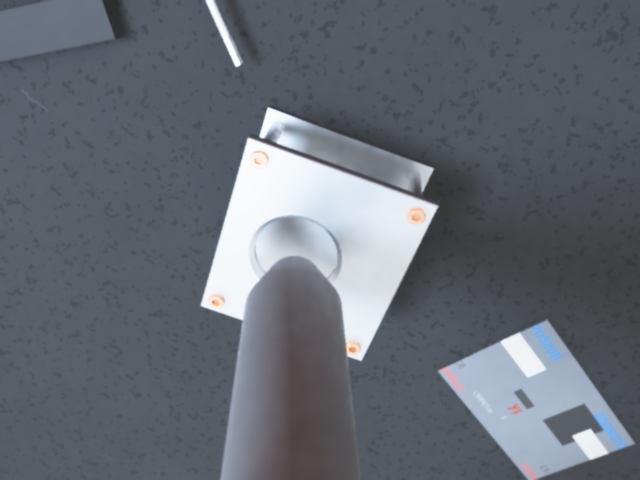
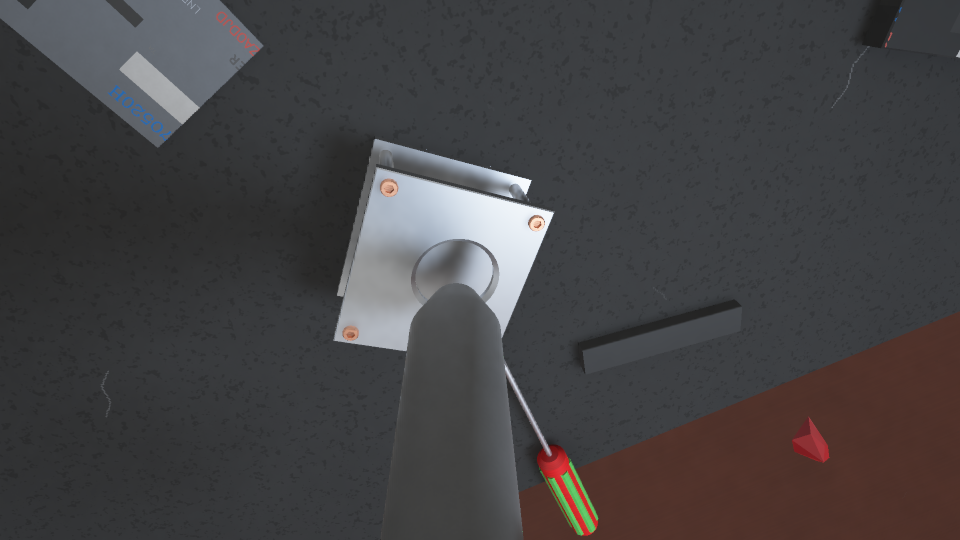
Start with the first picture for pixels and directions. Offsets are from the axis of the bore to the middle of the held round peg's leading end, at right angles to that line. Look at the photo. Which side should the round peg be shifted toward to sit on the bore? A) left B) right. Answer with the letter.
A

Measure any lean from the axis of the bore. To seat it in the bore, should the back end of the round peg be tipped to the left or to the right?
left

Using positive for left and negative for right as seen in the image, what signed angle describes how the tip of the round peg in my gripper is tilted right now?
9°

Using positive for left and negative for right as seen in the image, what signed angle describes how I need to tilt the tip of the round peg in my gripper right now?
-9°

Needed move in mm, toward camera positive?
-2 mm
